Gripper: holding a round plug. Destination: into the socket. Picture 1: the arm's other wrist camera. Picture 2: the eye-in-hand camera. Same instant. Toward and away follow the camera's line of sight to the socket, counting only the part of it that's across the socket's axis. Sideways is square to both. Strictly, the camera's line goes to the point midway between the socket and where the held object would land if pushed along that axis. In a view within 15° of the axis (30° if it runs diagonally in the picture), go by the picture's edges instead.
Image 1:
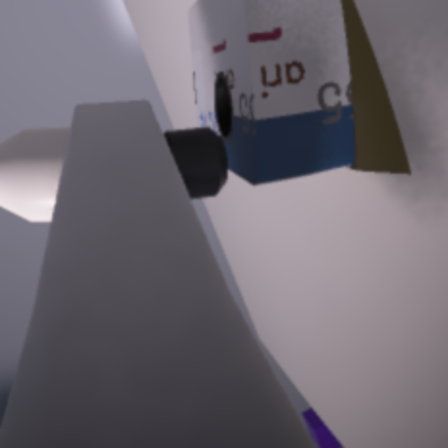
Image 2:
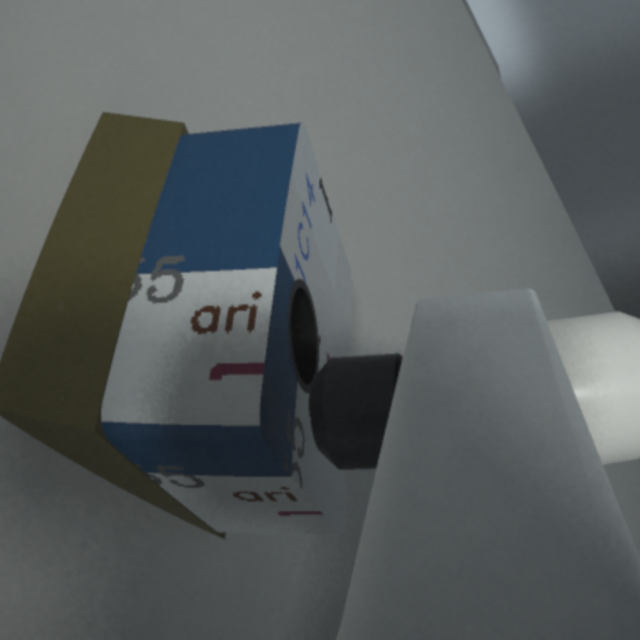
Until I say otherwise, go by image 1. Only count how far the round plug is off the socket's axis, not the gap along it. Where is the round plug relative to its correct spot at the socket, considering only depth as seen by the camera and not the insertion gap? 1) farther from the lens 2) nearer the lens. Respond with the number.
2
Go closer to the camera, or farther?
Farther.
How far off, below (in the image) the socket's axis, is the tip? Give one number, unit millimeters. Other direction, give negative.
12.8
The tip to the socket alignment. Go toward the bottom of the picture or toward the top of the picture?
up
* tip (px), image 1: (221, 160)
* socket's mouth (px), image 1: (223, 107)
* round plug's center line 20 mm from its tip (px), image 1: (130, 169)
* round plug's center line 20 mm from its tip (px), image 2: (465, 405)
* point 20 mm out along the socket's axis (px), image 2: (423, 328)
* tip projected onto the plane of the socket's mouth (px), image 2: (275, 415)
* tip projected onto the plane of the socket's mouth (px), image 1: (249, 156)
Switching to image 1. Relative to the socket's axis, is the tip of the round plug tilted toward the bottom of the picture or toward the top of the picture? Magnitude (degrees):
0°
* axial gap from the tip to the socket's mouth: 6.4 mm
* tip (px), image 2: (320, 414)
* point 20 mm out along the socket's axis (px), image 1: (148, 114)
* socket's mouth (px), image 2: (304, 336)
